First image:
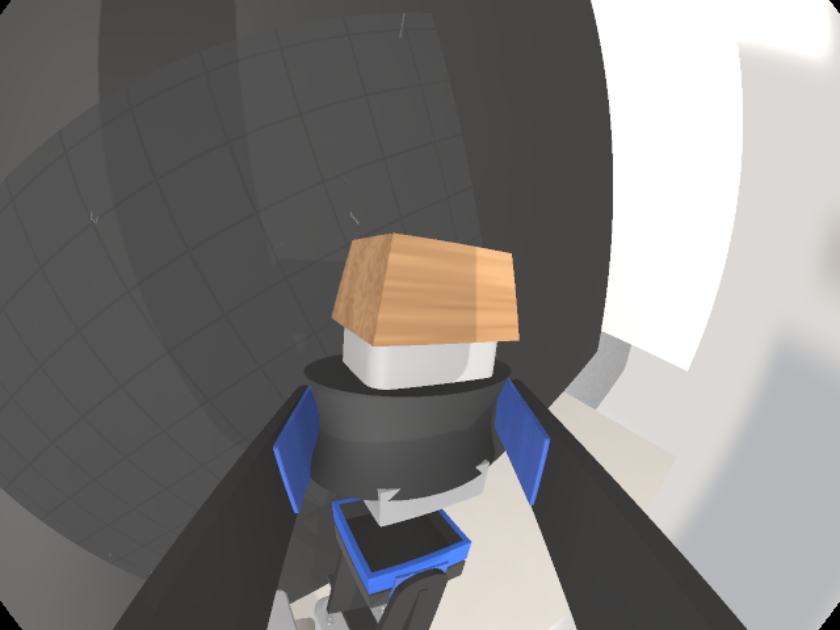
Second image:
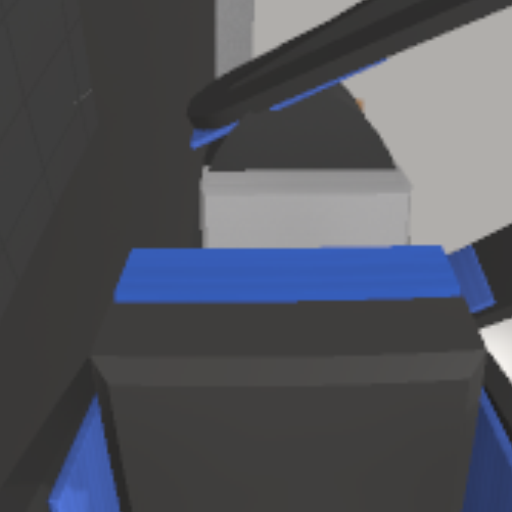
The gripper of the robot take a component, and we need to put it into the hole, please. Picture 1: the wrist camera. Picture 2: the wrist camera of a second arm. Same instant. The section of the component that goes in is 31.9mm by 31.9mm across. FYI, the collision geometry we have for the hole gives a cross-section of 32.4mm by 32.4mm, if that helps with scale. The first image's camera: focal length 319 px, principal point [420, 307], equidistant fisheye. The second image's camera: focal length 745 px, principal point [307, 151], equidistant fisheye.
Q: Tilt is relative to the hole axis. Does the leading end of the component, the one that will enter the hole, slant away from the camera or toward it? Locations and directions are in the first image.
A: toward

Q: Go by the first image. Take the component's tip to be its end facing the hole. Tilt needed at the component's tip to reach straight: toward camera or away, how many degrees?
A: Away, 4°

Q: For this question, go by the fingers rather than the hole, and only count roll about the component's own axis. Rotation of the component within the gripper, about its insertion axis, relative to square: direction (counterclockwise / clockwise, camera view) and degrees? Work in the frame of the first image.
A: counterclockwise, 27°

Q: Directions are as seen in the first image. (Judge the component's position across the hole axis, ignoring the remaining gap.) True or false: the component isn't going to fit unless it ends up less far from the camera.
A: False

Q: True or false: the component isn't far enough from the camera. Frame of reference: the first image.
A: True

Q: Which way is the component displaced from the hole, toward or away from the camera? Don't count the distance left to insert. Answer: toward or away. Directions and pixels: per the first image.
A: toward

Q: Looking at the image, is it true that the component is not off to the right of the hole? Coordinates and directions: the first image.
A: No

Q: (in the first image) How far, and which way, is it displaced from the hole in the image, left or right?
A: 2 mm right

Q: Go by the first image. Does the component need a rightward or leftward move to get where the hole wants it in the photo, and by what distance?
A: Leftward, 2 mm
